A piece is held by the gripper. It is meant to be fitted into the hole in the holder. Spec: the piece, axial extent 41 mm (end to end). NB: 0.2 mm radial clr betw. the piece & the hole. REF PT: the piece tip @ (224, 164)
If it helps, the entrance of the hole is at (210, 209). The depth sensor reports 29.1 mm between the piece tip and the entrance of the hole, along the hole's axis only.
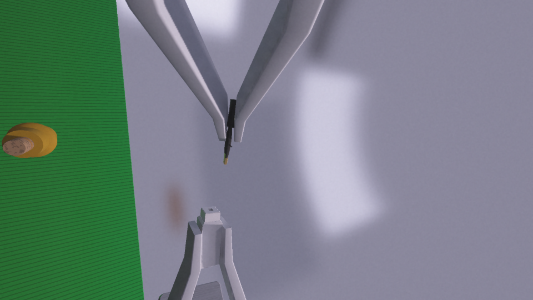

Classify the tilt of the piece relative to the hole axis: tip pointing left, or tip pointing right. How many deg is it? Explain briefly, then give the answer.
Tip at (224, 164)
30 mm back along its center line: (231, 117)
If it were straight, that would be at (229, 117)
The difference has a component of 2.3 px right
At about 1.62 px/mm, that's 2.3 / 1.62 = 1.4 mm
Its rear end leans asin(1.4 / 30) = 3° that way, so its tip points left
Answer: left, 3 degrees
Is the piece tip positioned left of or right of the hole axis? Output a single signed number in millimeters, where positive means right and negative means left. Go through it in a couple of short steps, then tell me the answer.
Tip at (224, 164), hole at (210, 209)
Gap along the axis ≈ 29.1 mm
Pushed straight in, it lands at (220, 208)
Its miss has a component of 10.1 px right
Scale that way ≈ 1.6 px/mm
Offset = 10.1 / 1.6 = 6.3 mm
Answer: 6.3
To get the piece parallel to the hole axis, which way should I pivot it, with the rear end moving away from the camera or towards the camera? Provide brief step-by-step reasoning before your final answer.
If it were straight, the piece would be seen about 81° from end-on
It's seen about 75° from end-on
Its rear end leans 81 - 75 = 6° towards the camera, so its tip points away from the camera
Answer: away
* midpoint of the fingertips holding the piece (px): (231, 129)
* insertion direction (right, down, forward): [-0.10, 0.99, 0.06]
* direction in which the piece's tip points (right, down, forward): [-0.17, 0.97, 0.16]
